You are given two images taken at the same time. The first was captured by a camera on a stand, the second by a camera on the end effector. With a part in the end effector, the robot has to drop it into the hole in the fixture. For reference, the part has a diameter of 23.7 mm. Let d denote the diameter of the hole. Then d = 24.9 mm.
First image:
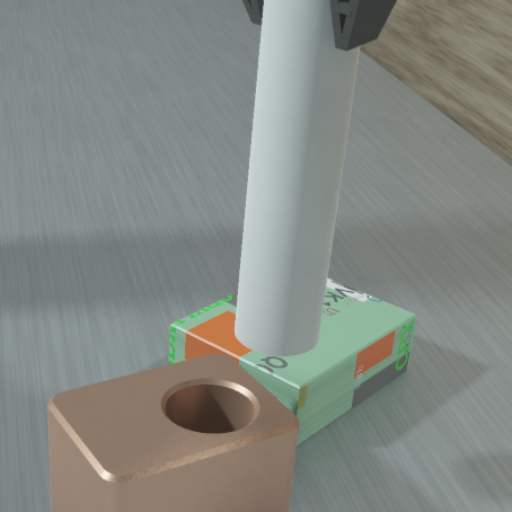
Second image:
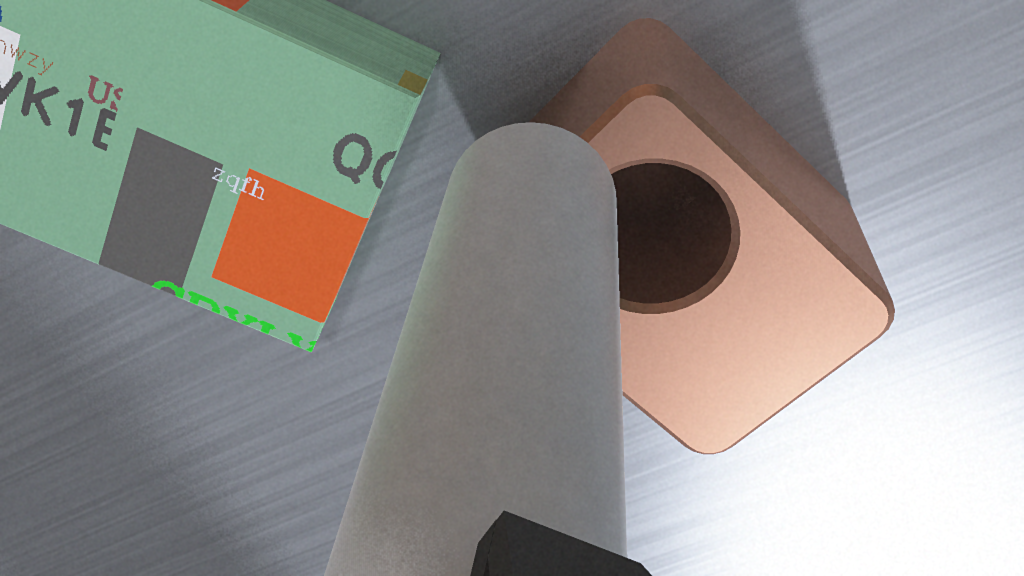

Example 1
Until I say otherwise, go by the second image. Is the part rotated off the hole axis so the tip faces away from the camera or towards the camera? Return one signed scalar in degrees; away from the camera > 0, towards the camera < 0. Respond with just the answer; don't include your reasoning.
1.0
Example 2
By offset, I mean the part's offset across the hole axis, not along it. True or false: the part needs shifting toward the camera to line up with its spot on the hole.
False
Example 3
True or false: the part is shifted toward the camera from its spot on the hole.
True
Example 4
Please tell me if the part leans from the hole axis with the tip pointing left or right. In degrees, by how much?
Left, 0.8°
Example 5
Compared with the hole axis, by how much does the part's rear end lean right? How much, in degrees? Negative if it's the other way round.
0.8
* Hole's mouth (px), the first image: (210, 404)
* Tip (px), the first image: (276, 333)
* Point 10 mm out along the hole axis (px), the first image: (212, 374)
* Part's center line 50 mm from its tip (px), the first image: (296, 165)
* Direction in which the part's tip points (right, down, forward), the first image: [-0.07, 0.86, 0.51]
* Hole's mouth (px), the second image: (651, 239)
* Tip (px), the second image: (531, 203)
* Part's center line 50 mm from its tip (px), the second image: (503, 407)
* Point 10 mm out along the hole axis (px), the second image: (653, 269)
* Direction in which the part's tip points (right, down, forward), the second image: [0.07, -0.47, 0.88]
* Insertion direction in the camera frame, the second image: [0.09, -0.49, 0.87]
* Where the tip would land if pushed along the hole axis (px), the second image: (538, 159)
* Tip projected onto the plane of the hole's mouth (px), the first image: (271, 382)
